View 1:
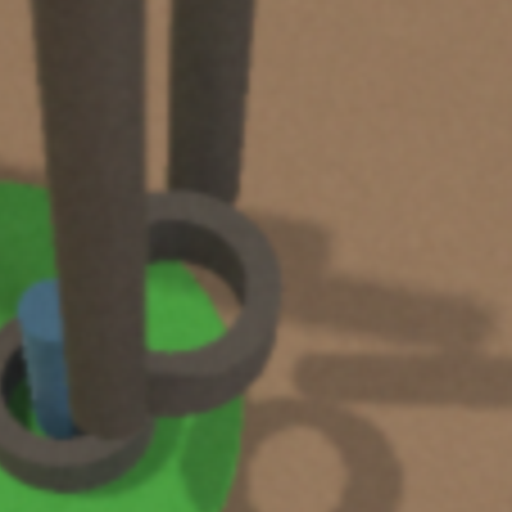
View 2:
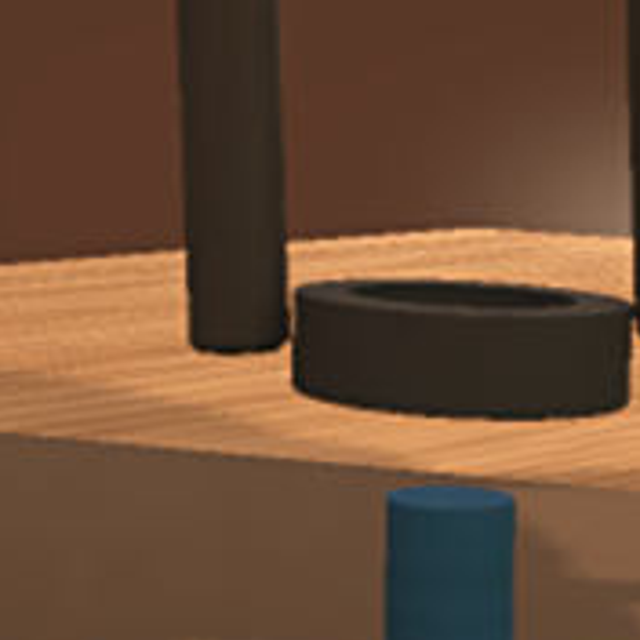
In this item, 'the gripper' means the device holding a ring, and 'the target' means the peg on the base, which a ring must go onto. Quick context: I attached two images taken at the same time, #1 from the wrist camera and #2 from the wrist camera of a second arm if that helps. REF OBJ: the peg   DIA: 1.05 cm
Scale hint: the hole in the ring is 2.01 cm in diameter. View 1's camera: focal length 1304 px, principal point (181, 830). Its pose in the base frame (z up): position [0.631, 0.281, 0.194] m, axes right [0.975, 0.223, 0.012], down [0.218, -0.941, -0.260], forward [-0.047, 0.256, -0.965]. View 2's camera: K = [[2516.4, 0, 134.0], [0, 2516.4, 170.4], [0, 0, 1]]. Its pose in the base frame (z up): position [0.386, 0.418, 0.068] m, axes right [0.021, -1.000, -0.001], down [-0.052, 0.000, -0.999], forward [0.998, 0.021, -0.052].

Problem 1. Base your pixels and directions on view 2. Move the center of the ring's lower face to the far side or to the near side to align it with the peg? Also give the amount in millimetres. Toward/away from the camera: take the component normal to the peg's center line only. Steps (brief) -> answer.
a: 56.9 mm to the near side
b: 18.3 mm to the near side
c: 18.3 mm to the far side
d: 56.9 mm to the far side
View 2: lower end at (458, 395), peg at (449, 497)
View 1: lower end at (171, 324), peg at (54, 310)
Let g be the gap along the axis, d the offset away from view 2's camera, and s the offset to the right in view 2
s ≈ 0.6 mm
In view 2 it looks 8.9 mm out along the axis: 0.98 g + 0.18 d = 8.9
In view 1 it looks 16.0 mm across the axis (right is positive): 0.89 d - 0.45 s = 16.0
Solving: g = 5.7 mm, d = 18.3 mm
=> b

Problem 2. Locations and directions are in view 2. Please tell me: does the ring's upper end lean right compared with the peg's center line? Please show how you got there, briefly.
Lower end at (458, 395)
10 mm back along its center line: (463, 281)
If it were straight, that would be at (458, 281)
The difference has a component of 4.2 px right
At about 11.55 px/mm, that's 4.2 / 11.55 = 0.4 mm
Its upper end leans asin(0.4 / 10) = 2° that way, so its lower end points left
=> yes
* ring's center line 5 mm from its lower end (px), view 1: (171, 302)
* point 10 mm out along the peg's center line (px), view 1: (48, 263)
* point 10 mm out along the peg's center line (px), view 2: (450, 373)
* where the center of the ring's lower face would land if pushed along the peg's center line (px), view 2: (457, 460)
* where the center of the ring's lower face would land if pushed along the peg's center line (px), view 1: (171, 349)

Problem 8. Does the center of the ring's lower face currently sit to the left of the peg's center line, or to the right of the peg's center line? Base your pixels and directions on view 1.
right

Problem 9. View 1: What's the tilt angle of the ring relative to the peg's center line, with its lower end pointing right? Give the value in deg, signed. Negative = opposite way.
1

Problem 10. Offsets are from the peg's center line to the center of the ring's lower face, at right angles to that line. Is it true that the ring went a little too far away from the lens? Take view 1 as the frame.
No

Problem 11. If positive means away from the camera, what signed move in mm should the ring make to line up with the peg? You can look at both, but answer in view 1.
+7.6 mm
